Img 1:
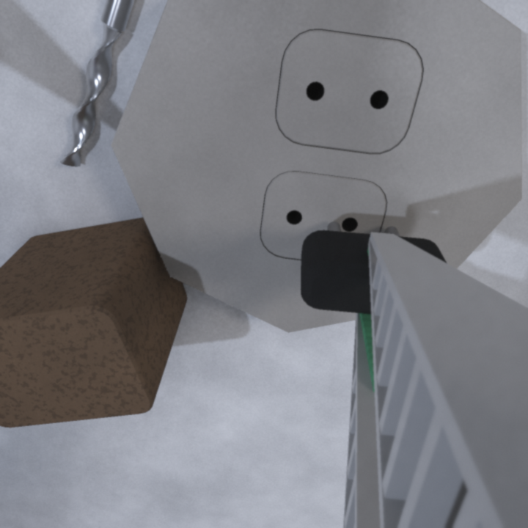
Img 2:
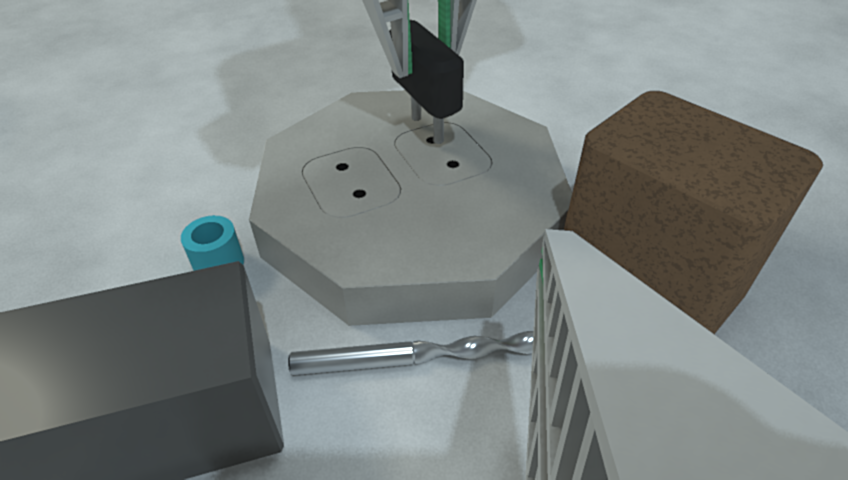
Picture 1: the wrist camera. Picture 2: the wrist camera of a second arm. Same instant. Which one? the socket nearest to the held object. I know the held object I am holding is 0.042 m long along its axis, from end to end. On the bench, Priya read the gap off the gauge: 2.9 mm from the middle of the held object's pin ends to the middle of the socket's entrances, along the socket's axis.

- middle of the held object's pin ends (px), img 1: [362, 229]
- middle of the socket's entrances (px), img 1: [322, 221]
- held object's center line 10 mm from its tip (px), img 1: [365, 242]
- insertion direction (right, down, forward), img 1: [0.05, -0.51, 0.86]
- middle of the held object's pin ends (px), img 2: [427, 130]
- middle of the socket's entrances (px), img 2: [442, 151]
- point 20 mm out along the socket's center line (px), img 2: [443, 110]
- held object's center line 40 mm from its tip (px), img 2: [424, 44]
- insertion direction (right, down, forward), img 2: [0.01, 0.71, 0.71]
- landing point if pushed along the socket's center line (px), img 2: [427, 135]
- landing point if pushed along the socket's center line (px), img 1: [361, 225]
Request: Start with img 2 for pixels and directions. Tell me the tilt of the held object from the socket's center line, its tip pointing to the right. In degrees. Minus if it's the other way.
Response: 1
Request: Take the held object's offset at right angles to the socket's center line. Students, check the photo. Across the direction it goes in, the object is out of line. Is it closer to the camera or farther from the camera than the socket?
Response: Farther
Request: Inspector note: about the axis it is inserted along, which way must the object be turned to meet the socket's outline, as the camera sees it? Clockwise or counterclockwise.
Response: clockwise
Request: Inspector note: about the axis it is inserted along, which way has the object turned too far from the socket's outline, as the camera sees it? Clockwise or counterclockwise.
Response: counterclockwise
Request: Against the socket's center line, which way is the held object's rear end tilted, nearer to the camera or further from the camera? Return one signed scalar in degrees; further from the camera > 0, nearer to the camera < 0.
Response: -3
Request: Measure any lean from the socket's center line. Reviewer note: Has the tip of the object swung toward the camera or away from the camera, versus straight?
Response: The tip has swung 3° away from the camera.
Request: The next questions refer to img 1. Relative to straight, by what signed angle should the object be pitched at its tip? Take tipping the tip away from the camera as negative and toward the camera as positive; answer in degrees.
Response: +3°
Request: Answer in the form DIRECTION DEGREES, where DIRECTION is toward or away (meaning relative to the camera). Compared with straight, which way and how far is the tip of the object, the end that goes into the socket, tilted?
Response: away 3
